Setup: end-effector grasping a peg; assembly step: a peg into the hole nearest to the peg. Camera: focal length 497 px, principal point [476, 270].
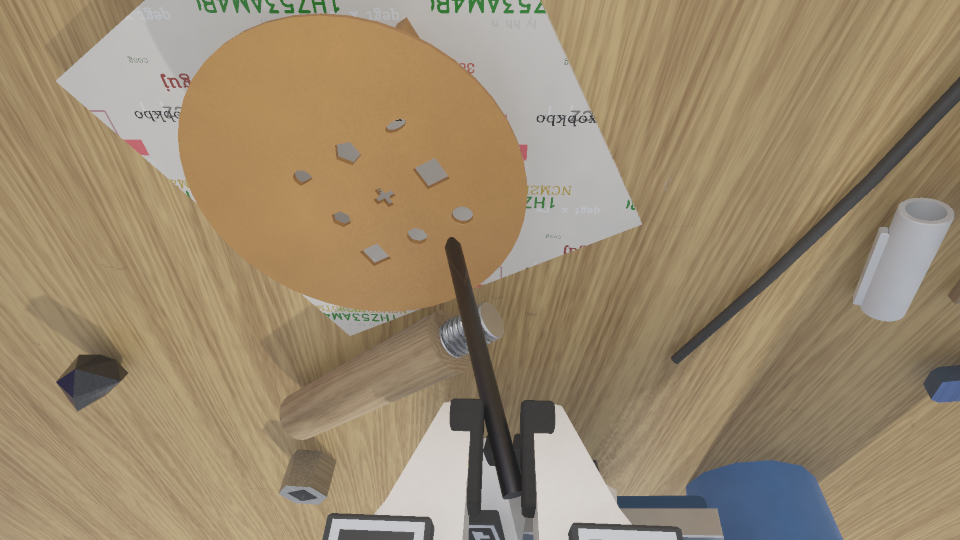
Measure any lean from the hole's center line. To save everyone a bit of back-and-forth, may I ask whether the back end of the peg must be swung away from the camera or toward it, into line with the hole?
Toward
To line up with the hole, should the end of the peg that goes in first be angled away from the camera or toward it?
away
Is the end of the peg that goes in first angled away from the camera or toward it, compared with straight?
toward
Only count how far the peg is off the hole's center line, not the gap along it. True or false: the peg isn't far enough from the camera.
False
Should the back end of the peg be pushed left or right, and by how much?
Left, 15.7°
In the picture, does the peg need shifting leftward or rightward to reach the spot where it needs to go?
It needs shifting rightward.
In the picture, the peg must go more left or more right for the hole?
More right
